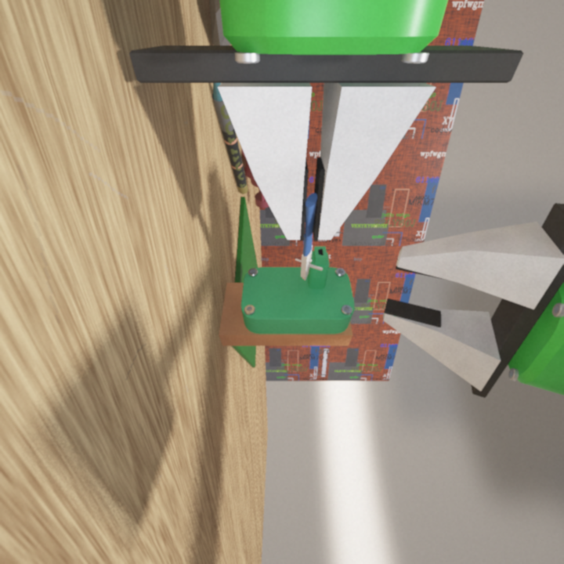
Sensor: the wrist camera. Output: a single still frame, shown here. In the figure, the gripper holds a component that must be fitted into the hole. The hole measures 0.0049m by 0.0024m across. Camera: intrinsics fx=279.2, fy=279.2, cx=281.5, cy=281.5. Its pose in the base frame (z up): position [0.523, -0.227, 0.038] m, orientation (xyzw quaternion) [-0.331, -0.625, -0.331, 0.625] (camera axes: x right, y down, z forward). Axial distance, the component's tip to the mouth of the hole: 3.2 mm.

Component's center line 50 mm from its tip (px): [311, 201]
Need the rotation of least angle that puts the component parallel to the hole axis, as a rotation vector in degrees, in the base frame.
[-2, 0, -9]
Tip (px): [305, 276]
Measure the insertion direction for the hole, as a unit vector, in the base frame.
[0.07, 1.00, 0.00]
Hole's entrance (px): [320, 252]
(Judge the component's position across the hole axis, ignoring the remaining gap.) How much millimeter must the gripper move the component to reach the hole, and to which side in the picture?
6.3 mm to the right
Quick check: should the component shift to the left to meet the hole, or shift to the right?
It should shift to the right.
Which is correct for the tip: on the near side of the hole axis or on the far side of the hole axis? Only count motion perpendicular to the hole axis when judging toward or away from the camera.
Near side
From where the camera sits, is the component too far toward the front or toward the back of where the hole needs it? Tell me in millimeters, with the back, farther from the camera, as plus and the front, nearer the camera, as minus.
-21.2 mm
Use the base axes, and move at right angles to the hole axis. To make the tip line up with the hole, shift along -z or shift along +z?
+z
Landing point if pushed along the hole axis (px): [304, 280]
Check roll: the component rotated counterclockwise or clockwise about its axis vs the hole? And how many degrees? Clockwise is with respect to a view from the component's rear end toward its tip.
Unclear from this view: probably between 32.0° clockwise and 9.0° counterclockwise. A closer look or another angle would help.
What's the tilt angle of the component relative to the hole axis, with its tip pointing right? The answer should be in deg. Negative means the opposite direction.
0.1
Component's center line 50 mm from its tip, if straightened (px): [314, 185]
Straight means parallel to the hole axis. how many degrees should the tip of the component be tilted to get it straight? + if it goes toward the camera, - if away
+9.5°
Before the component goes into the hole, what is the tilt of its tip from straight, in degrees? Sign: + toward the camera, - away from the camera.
-9.5°
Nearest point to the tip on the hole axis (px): [321, 247]
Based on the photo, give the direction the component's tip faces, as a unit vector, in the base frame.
[-0.09, 1.00, 0.03]
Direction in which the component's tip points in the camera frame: [0.03, 0.49, 0.87]
